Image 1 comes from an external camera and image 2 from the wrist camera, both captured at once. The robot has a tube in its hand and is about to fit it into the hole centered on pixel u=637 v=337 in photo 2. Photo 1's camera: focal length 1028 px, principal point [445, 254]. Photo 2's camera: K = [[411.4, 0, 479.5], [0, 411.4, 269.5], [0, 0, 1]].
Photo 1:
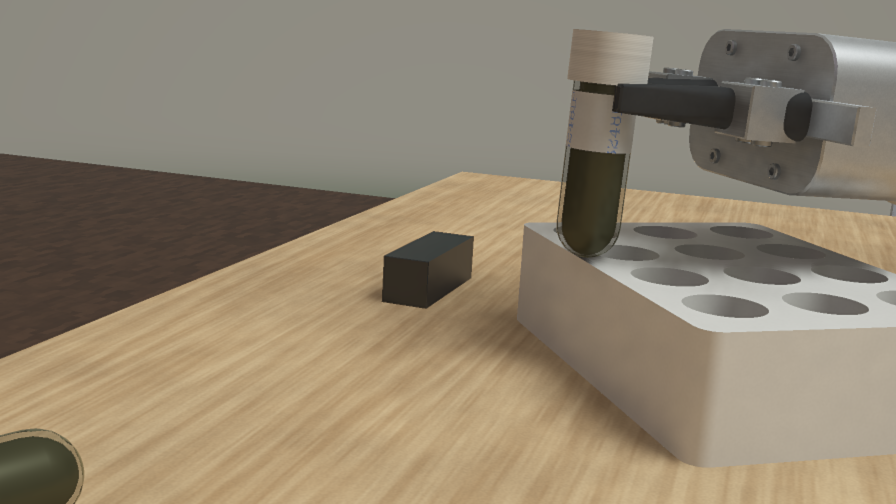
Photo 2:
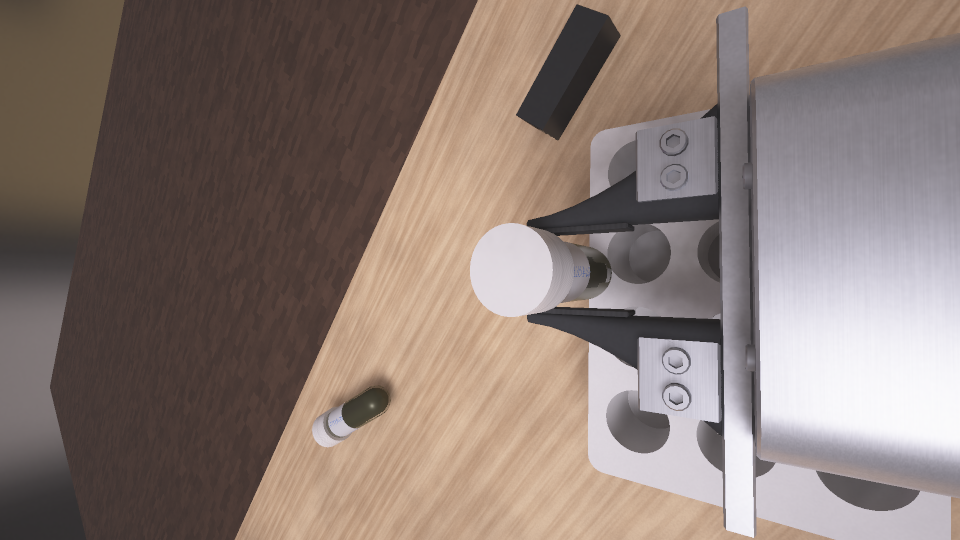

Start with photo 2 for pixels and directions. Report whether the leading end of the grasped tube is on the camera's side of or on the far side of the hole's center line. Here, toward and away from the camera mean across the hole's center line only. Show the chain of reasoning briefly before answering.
Photo 2: tip at [591, 273], hole at [637, 337]
Photo 1: tip at [584, 256], hole at [669, 276]
Let g be the gap along the axis, d the offset away from photo 2's camera, and s the offset downward in photo 2
s ≈ -26.5 mm
In photo 2 it looks 3.5 mm out along the axis: 0.28 g + 0.92 d + 0.28 s = 3.5
In photo 1 it looks 3.4 mm out along the axis: 0.97 g - 0.15 d - 0.17 s = 3.4
Solving: g = 0.7 mm, d = 11.7 mm
So: Far side

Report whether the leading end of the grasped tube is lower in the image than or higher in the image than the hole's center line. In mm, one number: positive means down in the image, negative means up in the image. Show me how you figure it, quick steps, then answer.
Tip at [591, 273], hole at [637, 337]
Gap along the axis ≈ 0.7 mm
Pushed straight in, it lands at [592, 273]
Its miss has a component of 70.3 px up in the image
Scale that way ≈ 2.65 px/mm
Offset = 70.3 / 2.65 = 26.5 mm
So: -26.5
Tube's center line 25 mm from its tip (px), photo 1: [594, 176]
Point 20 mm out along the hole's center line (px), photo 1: [676, 209]
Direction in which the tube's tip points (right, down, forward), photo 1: [-0.10, 0.97, 0.21]
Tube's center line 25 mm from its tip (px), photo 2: [569, 272]
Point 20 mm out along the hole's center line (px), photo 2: [621, 344]
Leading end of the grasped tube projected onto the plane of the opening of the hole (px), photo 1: [584, 258]

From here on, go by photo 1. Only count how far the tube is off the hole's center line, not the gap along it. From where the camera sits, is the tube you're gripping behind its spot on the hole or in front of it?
Behind

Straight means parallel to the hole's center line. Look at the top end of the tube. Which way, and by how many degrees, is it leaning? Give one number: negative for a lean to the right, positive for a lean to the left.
-2°
